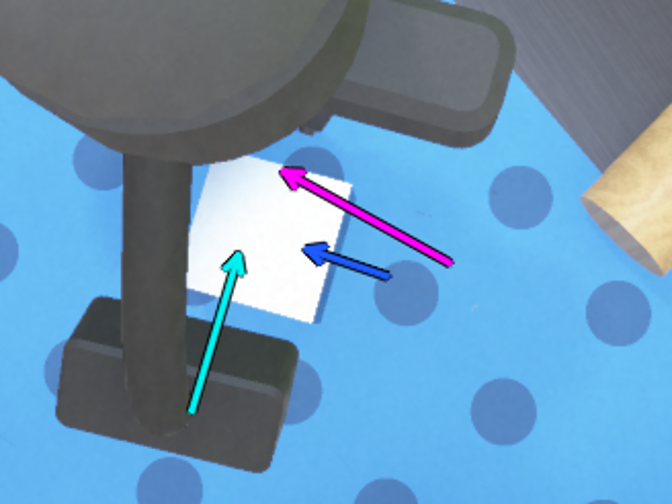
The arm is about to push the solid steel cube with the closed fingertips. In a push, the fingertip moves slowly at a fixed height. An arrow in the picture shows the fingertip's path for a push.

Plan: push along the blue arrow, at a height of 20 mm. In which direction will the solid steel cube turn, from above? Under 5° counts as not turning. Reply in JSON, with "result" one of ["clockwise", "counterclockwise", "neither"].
{"result": "neither"}

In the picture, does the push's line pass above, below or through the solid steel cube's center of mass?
Through it

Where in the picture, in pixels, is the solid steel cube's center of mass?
[270, 238]

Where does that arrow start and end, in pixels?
From [387, 276] to [307, 249]
